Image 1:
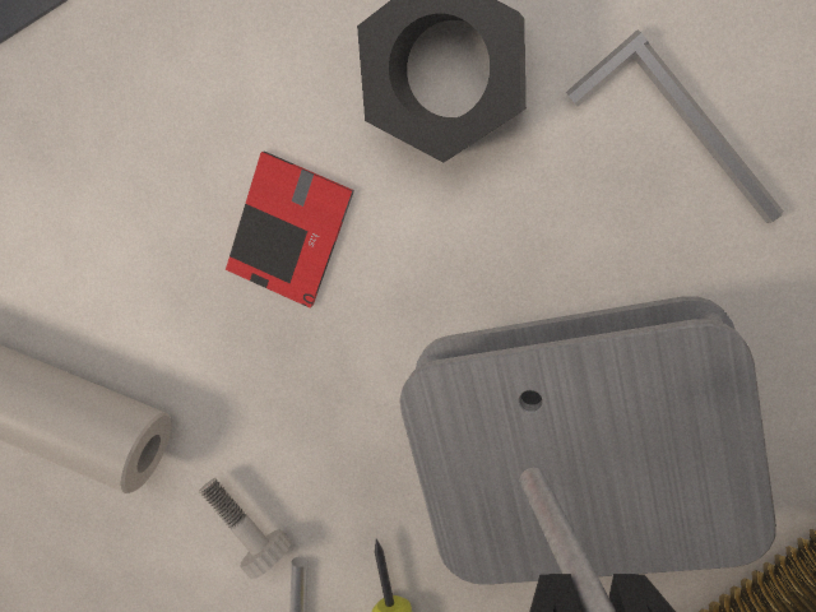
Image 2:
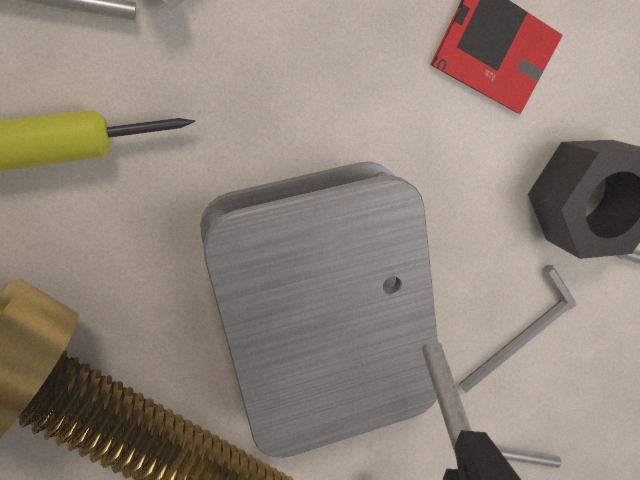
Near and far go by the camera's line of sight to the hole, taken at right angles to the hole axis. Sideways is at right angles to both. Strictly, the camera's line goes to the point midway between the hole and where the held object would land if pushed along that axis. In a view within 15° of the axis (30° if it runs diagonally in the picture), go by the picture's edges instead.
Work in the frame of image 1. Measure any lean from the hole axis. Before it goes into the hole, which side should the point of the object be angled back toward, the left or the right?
It should be angled back toward the right.

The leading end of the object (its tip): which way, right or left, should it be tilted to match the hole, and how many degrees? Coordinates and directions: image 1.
Right, 21°

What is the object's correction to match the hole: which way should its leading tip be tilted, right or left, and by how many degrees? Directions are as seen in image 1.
Right, 21 degrees

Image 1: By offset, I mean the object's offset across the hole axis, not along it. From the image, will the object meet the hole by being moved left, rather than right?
Yes

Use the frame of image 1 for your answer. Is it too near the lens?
No

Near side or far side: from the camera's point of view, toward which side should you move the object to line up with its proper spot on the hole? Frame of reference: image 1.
Near side

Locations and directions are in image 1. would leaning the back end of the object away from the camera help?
no

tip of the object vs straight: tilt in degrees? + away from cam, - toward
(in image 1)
-4°

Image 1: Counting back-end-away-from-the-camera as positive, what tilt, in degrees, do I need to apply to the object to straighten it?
-4 degrees
